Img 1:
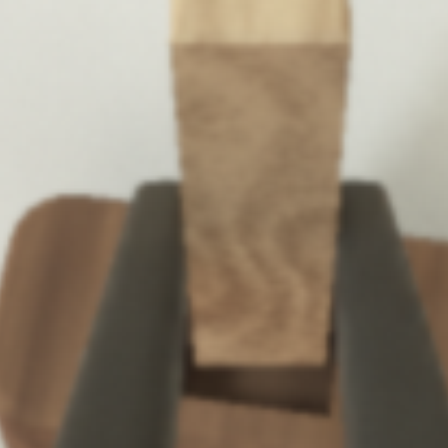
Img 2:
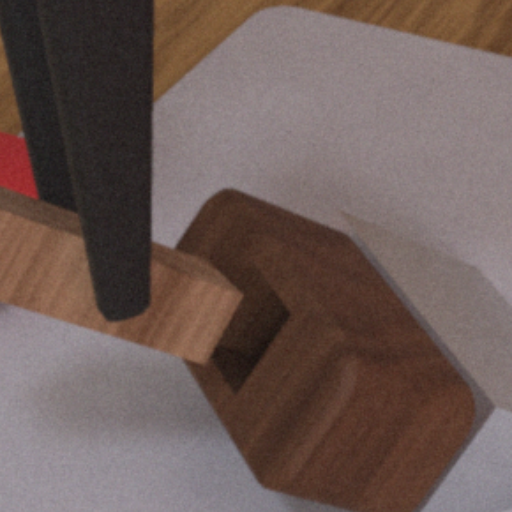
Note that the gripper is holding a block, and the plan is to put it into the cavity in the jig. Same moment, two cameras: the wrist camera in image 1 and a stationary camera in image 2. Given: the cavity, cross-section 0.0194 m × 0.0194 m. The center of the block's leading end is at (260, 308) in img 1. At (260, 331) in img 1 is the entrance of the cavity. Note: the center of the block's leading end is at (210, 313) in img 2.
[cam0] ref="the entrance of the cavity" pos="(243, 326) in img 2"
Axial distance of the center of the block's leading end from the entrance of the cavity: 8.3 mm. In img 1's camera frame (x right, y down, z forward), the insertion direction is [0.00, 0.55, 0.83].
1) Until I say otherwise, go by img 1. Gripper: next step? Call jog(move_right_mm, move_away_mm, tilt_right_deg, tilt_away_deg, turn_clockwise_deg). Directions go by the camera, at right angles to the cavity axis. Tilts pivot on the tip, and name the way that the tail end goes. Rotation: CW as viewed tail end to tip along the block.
jog(0.1, 0.4, 0, 0, 8)
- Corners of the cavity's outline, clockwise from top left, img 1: (195, 250), (347, 270), (329, 417), (170, 395)
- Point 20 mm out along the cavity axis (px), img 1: (260, 265)
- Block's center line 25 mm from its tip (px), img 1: (260, 217)
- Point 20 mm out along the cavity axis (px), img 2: (158, 298)
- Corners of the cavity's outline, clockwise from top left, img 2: (251, 258), (291, 314), (235, 396), (198, 338)
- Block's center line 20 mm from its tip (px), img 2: (121, 283)
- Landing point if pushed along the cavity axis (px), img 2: (244, 325)
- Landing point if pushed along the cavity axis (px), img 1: (260, 334)
